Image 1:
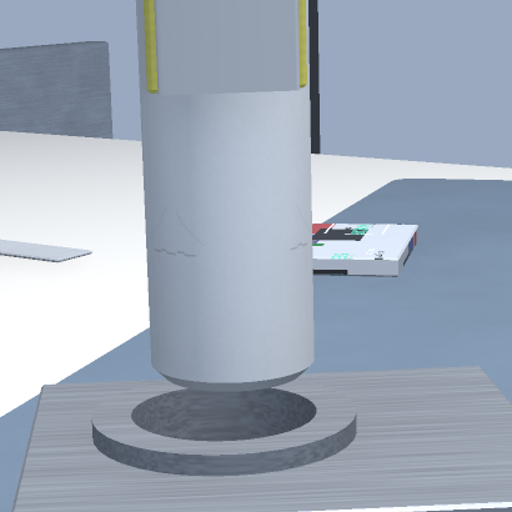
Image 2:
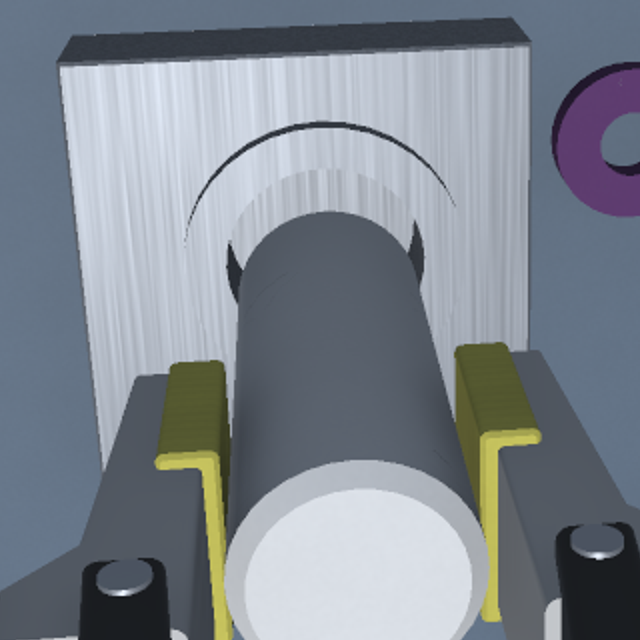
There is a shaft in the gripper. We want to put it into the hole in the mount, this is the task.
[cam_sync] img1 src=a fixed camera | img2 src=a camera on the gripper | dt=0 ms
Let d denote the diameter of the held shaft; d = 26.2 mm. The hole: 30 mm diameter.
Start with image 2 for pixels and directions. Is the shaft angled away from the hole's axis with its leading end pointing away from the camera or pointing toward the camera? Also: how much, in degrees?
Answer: away, 0.1°
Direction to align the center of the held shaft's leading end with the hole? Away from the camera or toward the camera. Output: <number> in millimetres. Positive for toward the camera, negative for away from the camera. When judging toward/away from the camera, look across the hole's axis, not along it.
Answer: 1.7
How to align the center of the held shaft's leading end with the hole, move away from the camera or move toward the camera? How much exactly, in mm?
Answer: toward, 1.7 mm
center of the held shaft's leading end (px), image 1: (233, 371)
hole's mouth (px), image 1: (223, 411)
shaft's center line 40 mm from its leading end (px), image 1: (225, 122)
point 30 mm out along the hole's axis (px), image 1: (218, 228)
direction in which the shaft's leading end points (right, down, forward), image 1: [0.03, 0.97, 0.22]
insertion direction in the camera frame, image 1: [0.03, 0.98, 0.22]
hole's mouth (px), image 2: (326, 263)
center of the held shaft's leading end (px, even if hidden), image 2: (328, 290)
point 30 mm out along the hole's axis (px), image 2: (335, 346)
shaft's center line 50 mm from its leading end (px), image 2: (345, 458)
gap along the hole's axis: 6.6 mm
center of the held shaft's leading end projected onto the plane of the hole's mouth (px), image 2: (326, 273)
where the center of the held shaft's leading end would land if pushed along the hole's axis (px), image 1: (234, 411)
